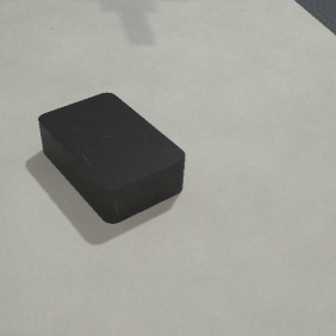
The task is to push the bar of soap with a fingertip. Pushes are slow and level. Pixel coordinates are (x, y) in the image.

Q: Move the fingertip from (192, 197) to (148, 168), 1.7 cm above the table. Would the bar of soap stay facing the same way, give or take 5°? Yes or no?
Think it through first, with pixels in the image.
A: In the image, it goes mostly left.
The center of mass is at (109, 152). Projected to the push's height, it's at (109, 144).
The push's line passes through the center of mass.
Pushing left, through the center of mass, slides it with almost no turn.
Answer: Yes
